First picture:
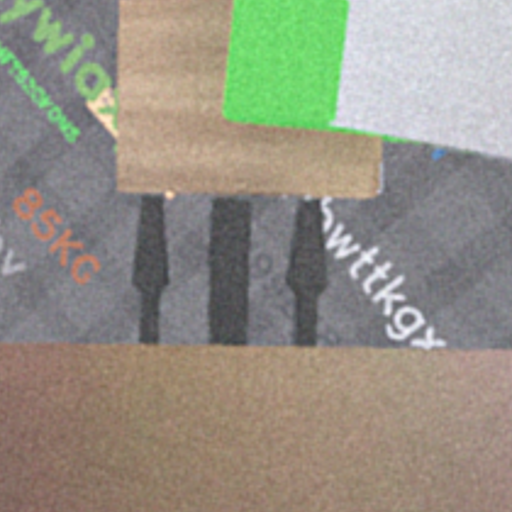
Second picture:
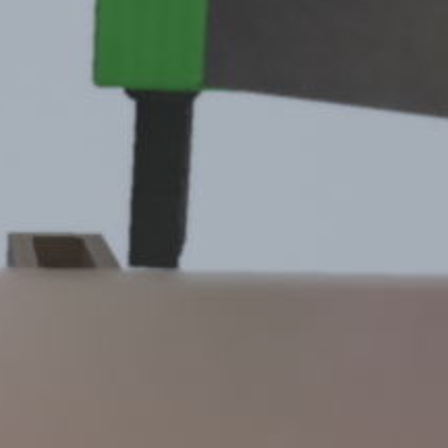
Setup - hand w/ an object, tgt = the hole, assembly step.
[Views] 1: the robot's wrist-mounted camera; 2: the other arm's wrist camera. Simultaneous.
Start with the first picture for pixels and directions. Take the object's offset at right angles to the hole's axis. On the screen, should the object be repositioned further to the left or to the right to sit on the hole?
It should be repositioned further to the right.

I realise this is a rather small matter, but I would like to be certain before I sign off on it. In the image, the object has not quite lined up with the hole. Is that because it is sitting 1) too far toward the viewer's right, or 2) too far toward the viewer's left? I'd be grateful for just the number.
2

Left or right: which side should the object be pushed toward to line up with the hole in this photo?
right

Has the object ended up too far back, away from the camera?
No
